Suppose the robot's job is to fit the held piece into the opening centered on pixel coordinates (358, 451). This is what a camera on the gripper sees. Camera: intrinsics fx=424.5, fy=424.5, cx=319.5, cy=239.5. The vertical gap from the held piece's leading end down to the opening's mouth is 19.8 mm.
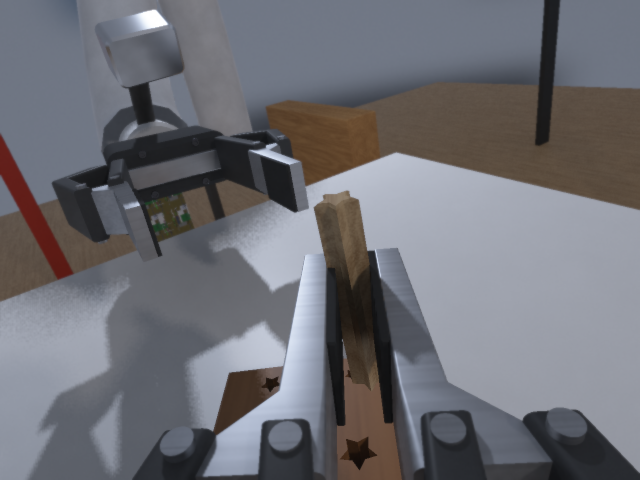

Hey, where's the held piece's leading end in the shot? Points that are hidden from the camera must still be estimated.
(370, 378)
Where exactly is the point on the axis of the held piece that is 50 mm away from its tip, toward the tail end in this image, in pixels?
(339, 221)
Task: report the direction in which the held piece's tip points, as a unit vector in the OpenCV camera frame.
[0.19, 0.86, 0.47]
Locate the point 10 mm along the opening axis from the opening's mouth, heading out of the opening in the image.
(353, 428)
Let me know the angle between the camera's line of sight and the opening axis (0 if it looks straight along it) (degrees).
36°
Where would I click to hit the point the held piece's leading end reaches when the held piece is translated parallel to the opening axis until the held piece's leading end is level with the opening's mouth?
(377, 425)
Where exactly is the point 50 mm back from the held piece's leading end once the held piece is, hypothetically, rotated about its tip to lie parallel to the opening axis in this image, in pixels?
(344, 219)
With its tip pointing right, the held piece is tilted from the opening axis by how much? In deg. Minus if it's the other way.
+1
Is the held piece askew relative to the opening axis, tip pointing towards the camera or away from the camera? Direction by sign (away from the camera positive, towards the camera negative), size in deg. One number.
+1
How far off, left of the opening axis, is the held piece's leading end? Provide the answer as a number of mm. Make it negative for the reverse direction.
-7.0
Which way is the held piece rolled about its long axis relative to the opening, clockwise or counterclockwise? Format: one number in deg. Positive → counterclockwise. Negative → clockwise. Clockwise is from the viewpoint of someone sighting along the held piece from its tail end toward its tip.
-1
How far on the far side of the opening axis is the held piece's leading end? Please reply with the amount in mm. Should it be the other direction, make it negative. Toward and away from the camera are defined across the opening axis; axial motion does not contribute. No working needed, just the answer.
+7.5
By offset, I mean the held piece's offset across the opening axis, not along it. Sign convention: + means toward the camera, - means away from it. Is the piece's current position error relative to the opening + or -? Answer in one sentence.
The error is -.
